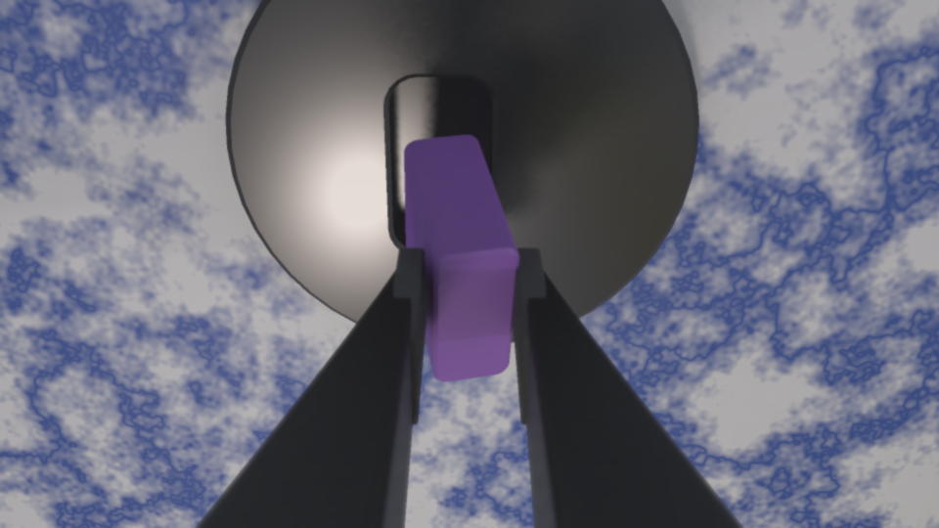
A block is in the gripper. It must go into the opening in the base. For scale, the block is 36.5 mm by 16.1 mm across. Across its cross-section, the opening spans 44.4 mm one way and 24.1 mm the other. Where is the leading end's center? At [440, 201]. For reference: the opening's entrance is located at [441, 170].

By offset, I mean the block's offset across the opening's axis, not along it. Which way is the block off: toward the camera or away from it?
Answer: Away from the camera, 1.2 mm.
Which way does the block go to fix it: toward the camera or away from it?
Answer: Toward the camera, 1.2 mm.
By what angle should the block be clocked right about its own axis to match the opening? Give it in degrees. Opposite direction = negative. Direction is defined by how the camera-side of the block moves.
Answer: 0
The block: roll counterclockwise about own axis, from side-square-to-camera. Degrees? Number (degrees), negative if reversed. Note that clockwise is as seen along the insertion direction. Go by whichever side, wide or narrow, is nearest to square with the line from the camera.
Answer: -13
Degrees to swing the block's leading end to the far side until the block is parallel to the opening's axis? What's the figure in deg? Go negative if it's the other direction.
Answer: 16
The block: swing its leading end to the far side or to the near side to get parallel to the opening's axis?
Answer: far side
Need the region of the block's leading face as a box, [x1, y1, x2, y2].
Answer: [406, 134, 475, 262]
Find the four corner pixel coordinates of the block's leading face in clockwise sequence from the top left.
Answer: [406, 141], [475, 134], [469, 254], [409, 262]
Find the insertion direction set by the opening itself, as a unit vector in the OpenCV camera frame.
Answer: [0.00, -0.46, 0.89]
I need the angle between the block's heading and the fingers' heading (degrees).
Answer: 21
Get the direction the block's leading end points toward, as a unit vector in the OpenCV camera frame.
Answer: [-0.21, -0.68, 0.70]
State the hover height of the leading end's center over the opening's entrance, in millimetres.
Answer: 15.8
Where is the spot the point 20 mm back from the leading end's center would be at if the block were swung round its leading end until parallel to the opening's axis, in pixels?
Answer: [437, 240]
